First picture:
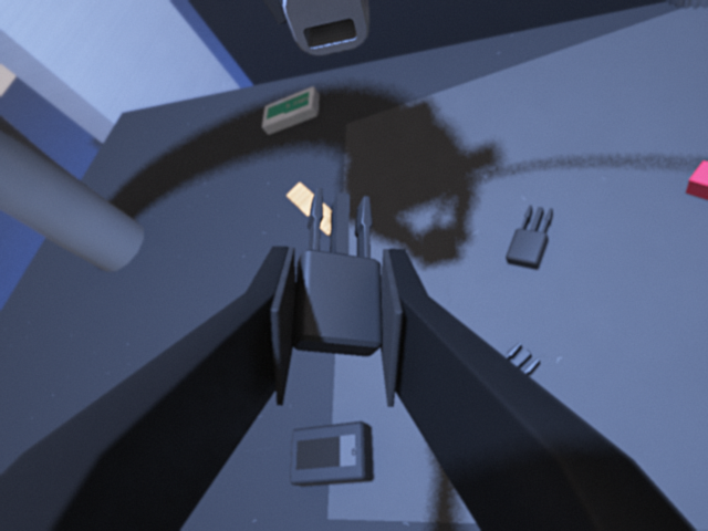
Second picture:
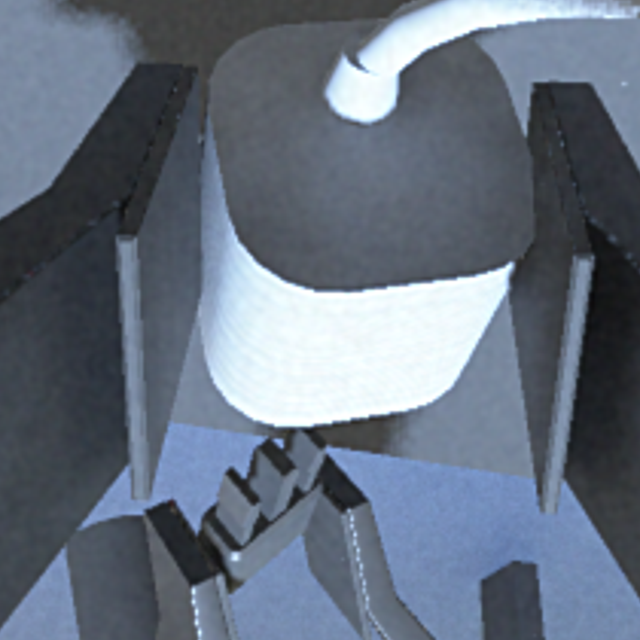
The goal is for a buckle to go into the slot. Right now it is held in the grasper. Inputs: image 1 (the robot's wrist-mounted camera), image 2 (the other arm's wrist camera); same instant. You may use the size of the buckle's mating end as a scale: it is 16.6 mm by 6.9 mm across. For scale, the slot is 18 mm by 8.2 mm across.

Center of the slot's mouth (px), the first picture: (330, 34)
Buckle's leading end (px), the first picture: (340, 199)
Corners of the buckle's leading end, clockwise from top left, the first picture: (316, 187), (369, 196), (362, 210), (311, 201)
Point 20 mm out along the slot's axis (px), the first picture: (328, 73)
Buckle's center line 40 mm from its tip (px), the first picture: (337, 338)
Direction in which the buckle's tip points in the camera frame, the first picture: [0.01, -0.88, 0.48]
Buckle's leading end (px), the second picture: (276, 458)
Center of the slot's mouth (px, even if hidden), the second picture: (315, 253)
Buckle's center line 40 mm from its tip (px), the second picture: (252, 538)
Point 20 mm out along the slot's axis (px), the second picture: (292, 336)
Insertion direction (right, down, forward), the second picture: [0.20, -0.56, -0.80]
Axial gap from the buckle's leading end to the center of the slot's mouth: 69 mm
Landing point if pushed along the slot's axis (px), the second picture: (348, 228)
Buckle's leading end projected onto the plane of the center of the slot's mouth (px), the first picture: (343, 38)
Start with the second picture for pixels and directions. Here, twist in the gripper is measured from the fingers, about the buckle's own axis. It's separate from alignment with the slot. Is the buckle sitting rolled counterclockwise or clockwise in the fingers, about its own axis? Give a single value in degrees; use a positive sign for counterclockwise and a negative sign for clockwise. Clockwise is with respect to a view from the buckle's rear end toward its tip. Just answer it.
-15
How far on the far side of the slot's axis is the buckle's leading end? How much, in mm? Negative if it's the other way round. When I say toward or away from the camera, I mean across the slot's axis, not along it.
4
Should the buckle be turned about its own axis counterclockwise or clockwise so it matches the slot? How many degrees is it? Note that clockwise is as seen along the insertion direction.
Counterclockwise, 30°
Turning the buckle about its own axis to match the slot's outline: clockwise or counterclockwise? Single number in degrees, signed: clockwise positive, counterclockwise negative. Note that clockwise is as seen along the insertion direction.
-30
